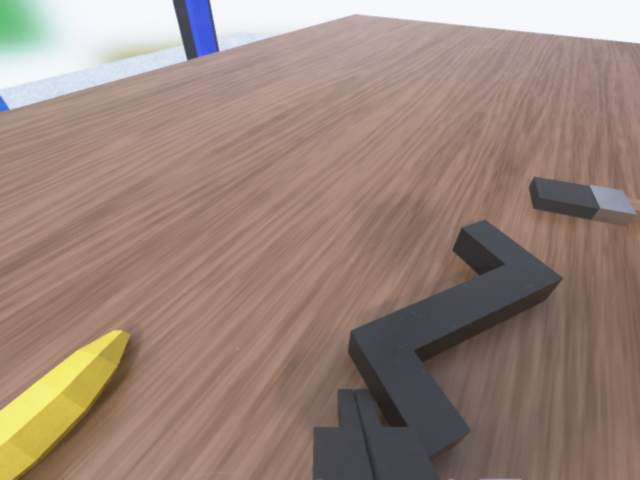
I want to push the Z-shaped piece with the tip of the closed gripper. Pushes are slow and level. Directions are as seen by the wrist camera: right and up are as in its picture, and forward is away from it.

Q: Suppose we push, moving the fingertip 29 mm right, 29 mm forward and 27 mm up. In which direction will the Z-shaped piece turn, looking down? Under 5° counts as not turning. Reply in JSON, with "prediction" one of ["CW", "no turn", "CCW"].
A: {"prediction": "CW"}
